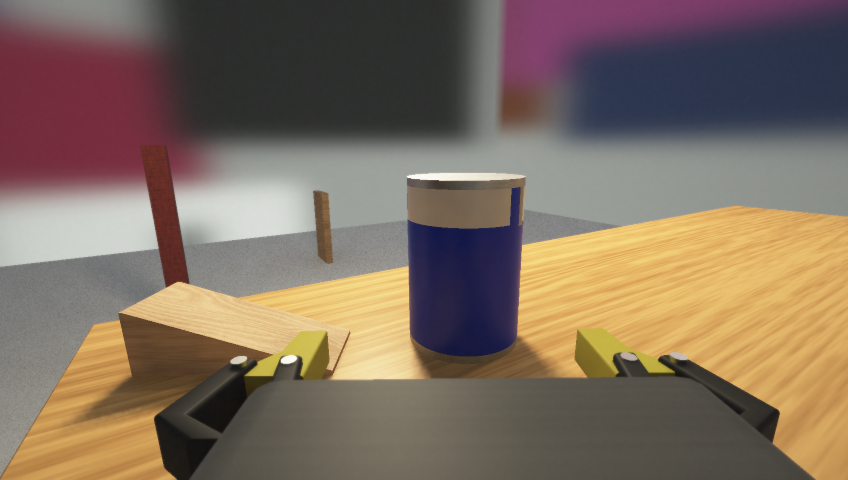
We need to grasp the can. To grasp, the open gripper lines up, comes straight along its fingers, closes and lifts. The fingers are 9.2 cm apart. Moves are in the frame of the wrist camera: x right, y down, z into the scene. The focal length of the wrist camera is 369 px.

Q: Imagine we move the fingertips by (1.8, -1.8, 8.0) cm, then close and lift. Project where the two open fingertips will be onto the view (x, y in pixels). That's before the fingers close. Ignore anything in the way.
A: (393, 277) and (549, 275)

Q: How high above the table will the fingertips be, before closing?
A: 5.3 cm

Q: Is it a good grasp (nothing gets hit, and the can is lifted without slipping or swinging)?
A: No

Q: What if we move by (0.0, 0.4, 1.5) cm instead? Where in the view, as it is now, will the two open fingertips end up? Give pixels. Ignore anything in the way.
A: (338, 345) and (560, 343)
